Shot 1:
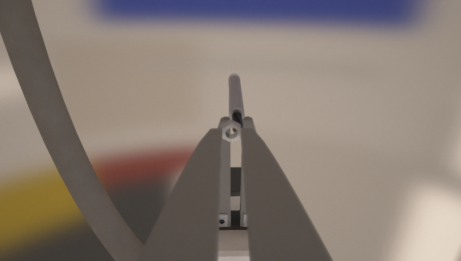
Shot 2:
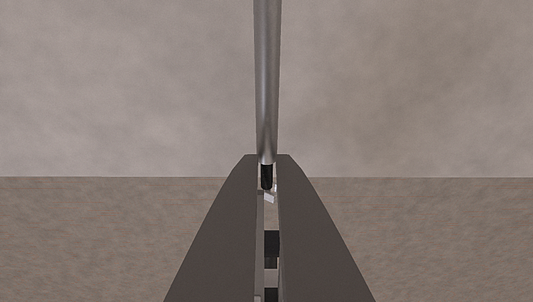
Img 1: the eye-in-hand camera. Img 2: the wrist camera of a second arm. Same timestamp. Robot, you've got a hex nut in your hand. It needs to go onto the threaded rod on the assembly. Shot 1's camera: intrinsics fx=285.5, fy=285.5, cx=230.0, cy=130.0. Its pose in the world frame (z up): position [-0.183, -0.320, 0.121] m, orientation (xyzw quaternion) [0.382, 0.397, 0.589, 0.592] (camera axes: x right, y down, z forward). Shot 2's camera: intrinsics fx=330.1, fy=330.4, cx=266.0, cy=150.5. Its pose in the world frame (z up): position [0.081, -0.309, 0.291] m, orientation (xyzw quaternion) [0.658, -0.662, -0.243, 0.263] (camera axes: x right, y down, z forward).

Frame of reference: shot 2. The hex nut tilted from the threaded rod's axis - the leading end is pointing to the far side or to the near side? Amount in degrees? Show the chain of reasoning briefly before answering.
Leading end at (273, 188)
10 mm back along its center line: (272, 202)
If it were straight, that would be at (273, 201)
The difference has a component of 0.5 px to the near side
At about 1.43 px/mm, that's 0.5 / 1.43 = 0.3 mm
Its tail end leans asin(0.3 / 10) = 2° that way, so its leading end points to the far side
=> far side, 2 degrees
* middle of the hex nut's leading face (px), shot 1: (231, 128)
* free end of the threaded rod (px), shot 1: (237, 128)
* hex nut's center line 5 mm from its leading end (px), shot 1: (231, 133)
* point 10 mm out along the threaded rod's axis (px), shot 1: (238, 137)
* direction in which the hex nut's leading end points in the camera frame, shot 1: [-0.05, -0.47, 0.88]
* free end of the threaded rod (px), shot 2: (266, 186)
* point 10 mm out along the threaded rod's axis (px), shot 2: (266, 200)
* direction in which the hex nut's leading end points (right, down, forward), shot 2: [0.05, -0.80, -0.60]
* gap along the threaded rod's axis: 3.0 mm
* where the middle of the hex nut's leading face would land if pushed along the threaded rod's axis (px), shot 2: (273, 184)
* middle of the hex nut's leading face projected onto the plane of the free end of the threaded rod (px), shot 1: (231, 126)
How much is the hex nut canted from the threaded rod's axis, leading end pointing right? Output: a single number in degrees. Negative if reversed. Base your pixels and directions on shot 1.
-3
